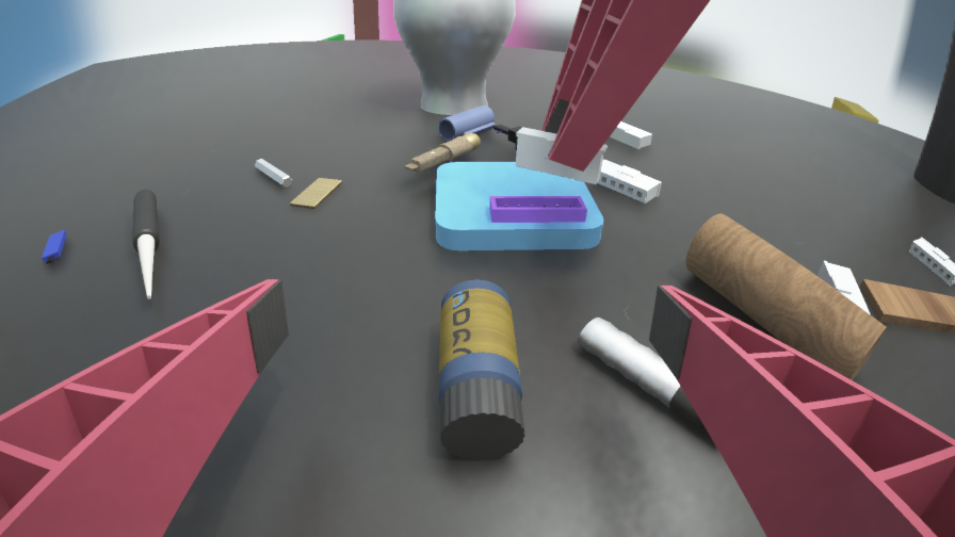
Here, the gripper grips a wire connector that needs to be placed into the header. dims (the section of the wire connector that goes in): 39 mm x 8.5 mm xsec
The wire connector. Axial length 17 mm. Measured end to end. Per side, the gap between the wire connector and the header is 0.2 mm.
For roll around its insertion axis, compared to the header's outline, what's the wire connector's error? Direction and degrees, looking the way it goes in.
Clockwise 27°
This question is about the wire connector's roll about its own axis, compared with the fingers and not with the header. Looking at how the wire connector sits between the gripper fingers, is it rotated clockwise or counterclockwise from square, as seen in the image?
Clockwise
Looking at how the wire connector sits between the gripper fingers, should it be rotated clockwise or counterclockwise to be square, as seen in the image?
Counterclockwise
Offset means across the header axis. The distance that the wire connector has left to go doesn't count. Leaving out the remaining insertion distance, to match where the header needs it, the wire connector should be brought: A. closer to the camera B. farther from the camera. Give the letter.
A
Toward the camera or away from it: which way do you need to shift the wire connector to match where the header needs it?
Toward
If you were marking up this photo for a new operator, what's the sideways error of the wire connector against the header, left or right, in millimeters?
Right, 7.4 mm
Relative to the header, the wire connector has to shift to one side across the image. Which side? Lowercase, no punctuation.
left
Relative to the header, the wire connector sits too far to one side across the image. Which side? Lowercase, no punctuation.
right
